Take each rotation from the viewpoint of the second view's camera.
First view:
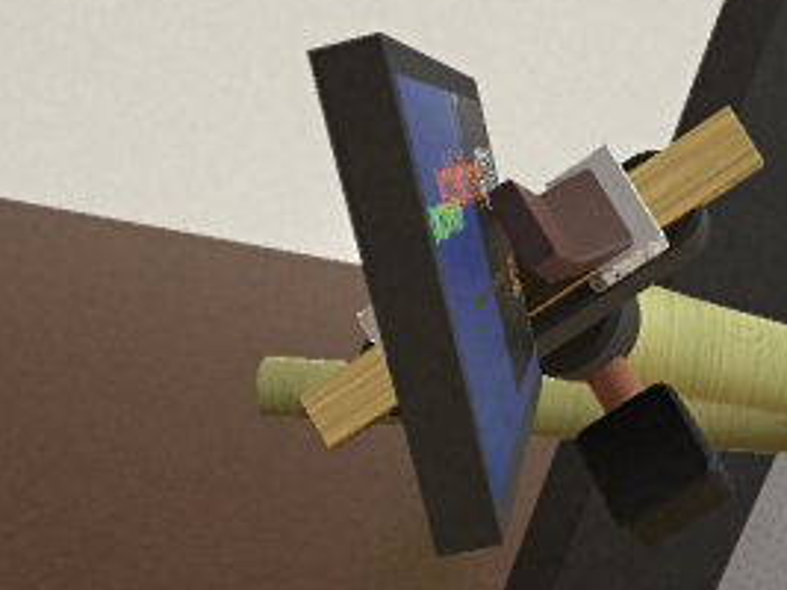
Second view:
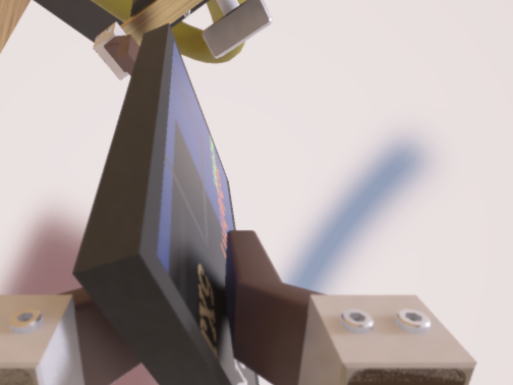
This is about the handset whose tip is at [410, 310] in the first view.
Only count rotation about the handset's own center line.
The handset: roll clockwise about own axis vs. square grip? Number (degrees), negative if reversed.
-21
